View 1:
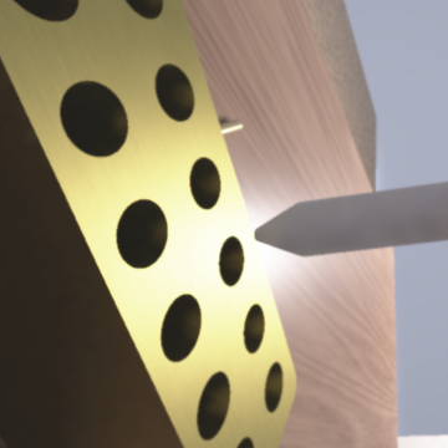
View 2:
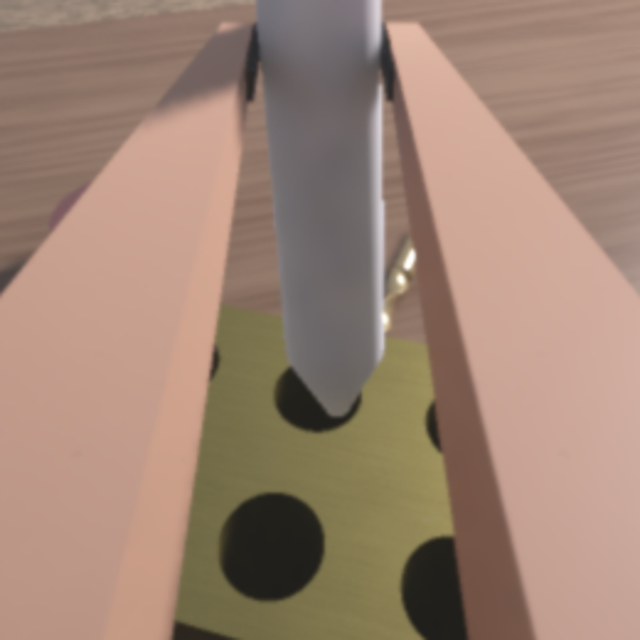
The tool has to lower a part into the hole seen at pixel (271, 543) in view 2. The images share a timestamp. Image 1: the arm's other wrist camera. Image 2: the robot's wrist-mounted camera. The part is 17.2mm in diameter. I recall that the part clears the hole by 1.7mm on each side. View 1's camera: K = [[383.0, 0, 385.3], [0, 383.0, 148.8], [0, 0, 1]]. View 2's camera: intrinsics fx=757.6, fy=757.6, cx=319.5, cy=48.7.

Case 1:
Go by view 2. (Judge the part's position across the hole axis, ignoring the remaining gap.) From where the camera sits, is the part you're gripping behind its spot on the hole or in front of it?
Behind
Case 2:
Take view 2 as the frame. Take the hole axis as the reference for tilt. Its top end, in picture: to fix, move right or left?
right
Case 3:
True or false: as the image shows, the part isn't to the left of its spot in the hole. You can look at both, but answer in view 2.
True
